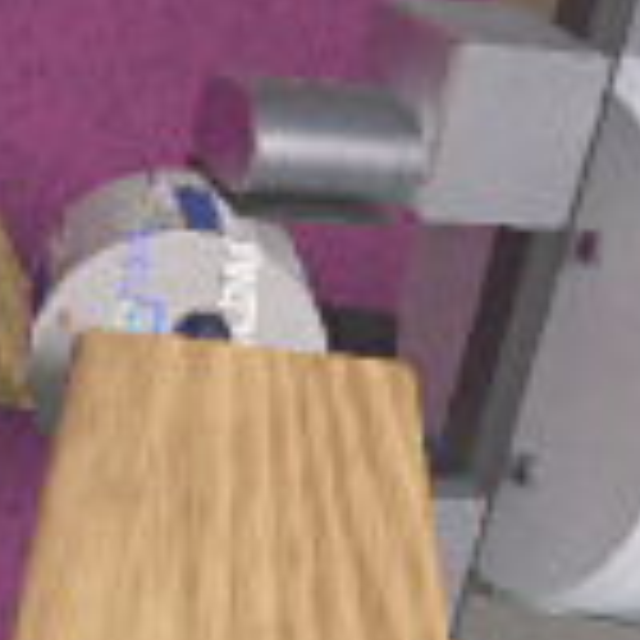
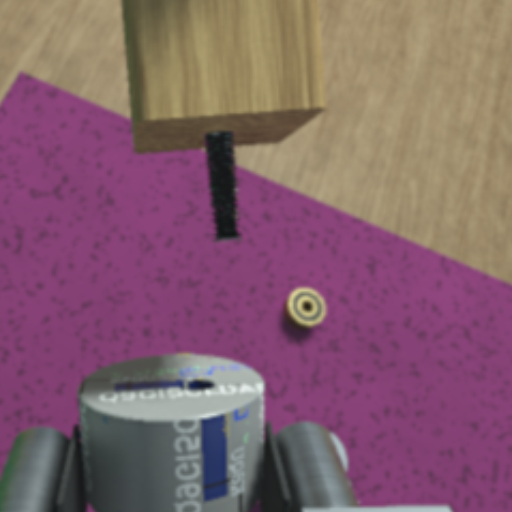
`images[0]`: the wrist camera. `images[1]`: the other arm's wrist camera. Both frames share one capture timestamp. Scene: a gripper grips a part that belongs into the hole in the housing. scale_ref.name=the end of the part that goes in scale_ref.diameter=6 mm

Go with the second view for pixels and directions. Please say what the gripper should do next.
Tilt the part's rear end 4° right and 7° towards the camera, pivoting on its tip. Shift the part 6.6 mm left and 1.1 mm towards the camera. Then slide it straight in.
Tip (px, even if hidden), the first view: [230, 392]
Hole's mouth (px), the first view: [201, 337]
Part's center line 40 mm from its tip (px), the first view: [219, 616]
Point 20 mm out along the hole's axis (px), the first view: [217, 412]
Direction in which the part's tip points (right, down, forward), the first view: [0.04, -0.47, 0.88]
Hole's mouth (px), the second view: [196, 384]
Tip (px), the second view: [227, 240]
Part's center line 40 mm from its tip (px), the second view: [209, 23]
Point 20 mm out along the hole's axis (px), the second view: [193, 285]
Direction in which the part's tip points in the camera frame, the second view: [0.09, 0.99, 0.09]
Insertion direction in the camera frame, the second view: [0.03, 0.98, 0.20]
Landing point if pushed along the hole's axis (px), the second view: [229, 382]
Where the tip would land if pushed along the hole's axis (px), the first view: [206, 287]
